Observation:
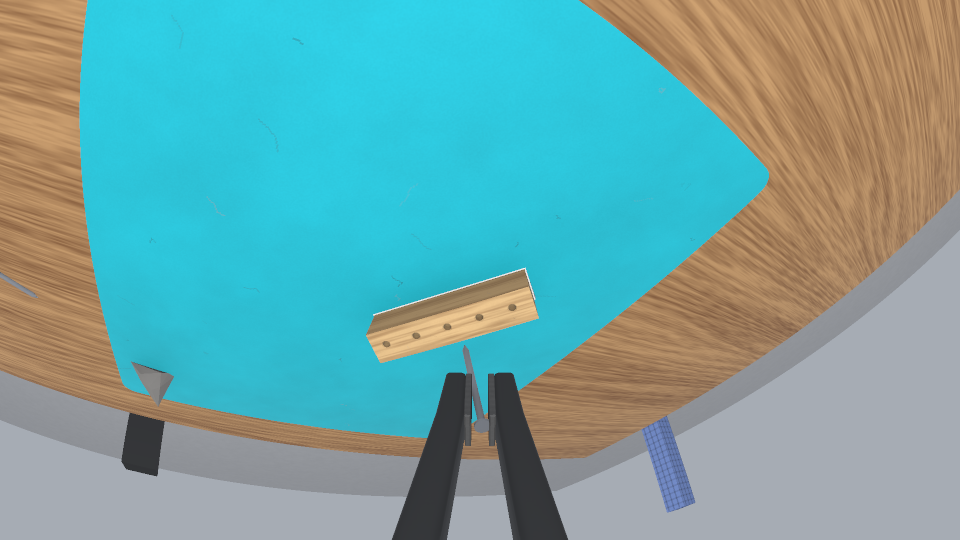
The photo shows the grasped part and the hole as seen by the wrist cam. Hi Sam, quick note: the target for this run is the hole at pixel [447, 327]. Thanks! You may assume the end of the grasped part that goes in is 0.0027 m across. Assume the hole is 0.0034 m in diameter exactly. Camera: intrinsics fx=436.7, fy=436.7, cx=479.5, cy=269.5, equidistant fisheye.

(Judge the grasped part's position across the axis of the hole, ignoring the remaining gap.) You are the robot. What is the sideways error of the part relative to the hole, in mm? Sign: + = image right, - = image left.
+8.4 mm
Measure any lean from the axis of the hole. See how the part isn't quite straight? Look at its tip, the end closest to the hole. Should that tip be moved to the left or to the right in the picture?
Right
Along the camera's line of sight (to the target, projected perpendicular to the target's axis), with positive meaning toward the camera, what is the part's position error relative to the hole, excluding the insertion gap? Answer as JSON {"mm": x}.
{"mm": -4.3}
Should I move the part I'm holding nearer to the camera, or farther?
I should move it nearer.
